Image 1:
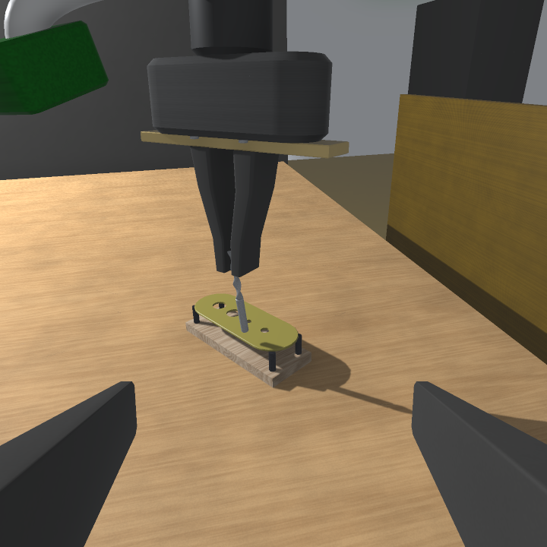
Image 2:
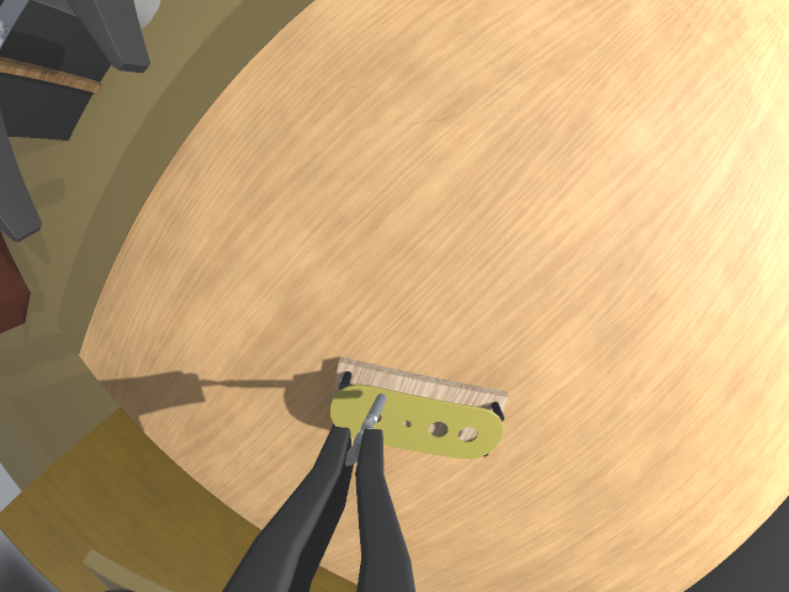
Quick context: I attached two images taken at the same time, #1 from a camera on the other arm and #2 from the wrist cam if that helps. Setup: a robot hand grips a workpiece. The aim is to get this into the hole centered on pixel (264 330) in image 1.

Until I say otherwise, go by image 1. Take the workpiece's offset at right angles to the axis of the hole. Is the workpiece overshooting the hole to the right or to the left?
left

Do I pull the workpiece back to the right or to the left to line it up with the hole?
right

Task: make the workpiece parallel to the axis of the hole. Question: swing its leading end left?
yes

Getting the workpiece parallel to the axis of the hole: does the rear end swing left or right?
right

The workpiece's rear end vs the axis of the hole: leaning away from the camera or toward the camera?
toward

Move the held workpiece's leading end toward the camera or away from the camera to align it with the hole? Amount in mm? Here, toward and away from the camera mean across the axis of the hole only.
away, 12.5 mm
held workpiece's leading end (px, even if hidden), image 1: (245, 330)
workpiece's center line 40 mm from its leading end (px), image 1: (237, 287)
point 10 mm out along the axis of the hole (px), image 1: (264, 318)
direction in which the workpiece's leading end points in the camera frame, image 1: [0.08, 0.78, 0.61]
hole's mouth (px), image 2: (375, 417)
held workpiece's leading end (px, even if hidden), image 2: (381, 398)
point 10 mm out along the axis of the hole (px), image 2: (374, 427)
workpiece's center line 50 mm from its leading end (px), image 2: (362, 438)
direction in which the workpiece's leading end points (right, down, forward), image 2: [0.10, -0.04, 0.99]
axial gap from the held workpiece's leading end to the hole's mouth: 8.8 mm
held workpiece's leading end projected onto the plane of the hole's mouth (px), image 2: (382, 389)
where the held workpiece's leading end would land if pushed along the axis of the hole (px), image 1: (245, 340)
